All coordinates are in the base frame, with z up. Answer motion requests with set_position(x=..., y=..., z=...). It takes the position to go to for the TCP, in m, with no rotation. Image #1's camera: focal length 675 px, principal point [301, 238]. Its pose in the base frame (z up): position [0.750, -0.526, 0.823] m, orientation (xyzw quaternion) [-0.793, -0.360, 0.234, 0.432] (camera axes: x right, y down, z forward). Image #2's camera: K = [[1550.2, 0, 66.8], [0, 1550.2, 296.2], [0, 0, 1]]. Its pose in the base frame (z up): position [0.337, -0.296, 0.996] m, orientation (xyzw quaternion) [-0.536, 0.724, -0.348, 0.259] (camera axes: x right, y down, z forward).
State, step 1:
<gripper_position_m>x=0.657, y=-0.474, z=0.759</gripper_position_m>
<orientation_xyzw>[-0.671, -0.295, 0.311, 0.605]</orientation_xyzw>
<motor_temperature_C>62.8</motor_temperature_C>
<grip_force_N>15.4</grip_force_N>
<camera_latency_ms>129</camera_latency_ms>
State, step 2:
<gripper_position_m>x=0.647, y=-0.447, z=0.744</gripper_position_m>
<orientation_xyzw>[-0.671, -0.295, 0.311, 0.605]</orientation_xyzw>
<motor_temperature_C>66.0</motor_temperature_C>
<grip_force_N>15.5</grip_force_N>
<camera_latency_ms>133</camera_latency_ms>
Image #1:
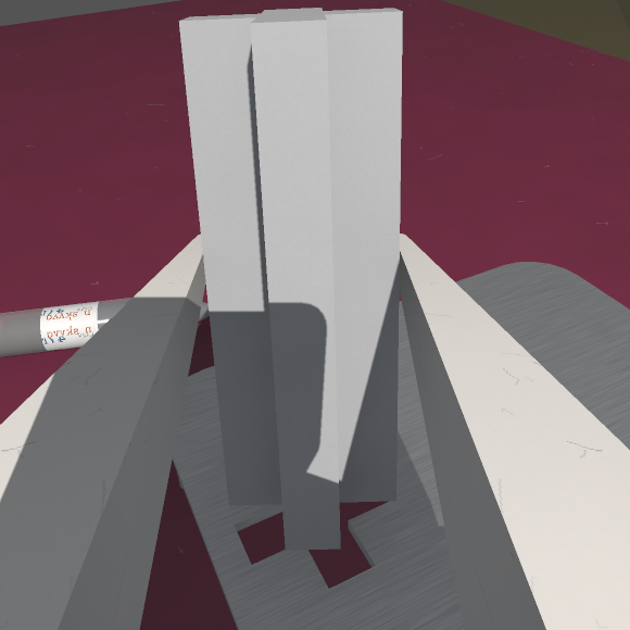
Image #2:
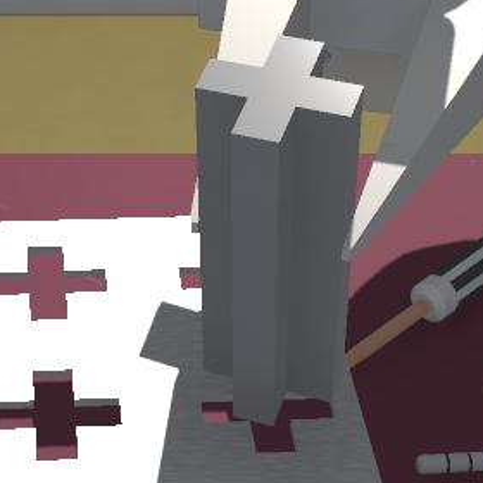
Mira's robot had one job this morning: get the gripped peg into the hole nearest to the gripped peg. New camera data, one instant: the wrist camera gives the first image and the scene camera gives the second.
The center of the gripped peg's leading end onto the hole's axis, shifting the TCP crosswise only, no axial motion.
set_position(x=0.646, y=-0.446, z=0.744)

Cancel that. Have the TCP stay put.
set_position(x=0.647, y=-0.447, z=0.744)
